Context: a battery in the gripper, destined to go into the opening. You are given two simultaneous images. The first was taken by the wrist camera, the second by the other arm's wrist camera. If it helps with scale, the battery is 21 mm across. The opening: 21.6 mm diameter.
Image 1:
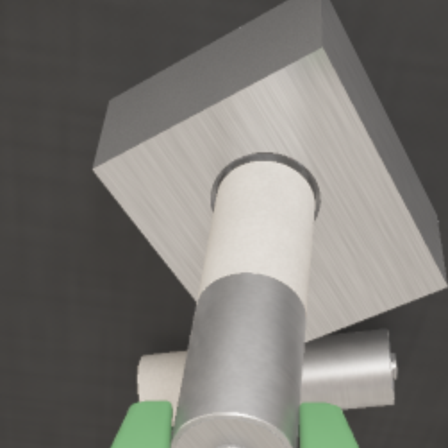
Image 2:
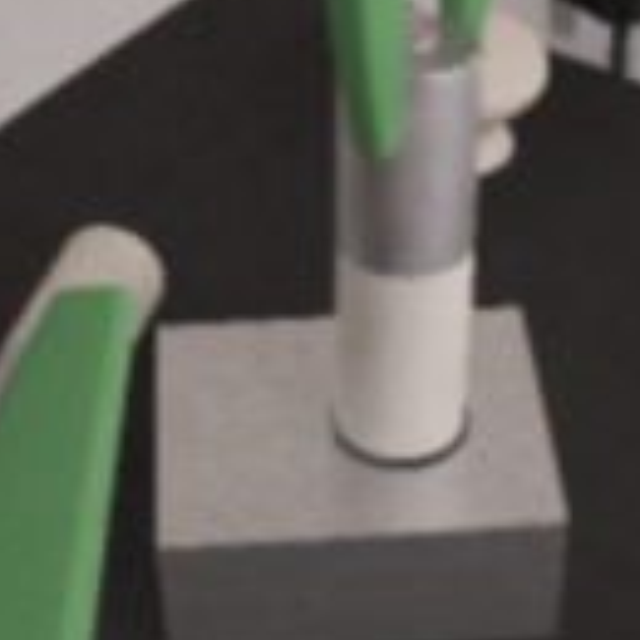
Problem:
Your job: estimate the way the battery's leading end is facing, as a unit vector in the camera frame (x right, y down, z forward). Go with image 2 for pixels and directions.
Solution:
[-0.03, 0.78, 0.62]

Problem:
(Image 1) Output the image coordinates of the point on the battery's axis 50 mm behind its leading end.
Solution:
(243, 371)

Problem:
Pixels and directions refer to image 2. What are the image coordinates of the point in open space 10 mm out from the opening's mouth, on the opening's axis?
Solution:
(399, 375)

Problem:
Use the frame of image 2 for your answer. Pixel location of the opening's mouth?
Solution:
(399, 421)

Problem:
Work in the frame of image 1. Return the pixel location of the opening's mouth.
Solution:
(265, 201)

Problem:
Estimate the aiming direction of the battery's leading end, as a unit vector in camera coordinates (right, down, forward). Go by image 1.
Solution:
[0.10, -0.77, 0.63]

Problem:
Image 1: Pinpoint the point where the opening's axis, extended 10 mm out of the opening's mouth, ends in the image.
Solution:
(264, 230)

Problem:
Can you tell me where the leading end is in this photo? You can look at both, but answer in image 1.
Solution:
(265, 203)

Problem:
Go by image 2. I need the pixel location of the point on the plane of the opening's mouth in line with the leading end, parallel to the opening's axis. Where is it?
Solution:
(399, 421)

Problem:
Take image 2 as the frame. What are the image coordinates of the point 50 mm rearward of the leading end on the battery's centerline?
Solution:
(407, 160)

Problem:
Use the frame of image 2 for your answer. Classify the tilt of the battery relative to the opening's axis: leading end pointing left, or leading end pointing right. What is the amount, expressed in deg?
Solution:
left, 1°

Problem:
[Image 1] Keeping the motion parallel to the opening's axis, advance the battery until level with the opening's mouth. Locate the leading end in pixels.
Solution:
(265, 201)

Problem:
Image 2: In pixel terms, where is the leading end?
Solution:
(399, 418)

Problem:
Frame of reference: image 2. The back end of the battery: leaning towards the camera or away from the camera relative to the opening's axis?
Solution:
away

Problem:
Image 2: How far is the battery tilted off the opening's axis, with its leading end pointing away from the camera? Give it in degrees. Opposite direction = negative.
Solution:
-3
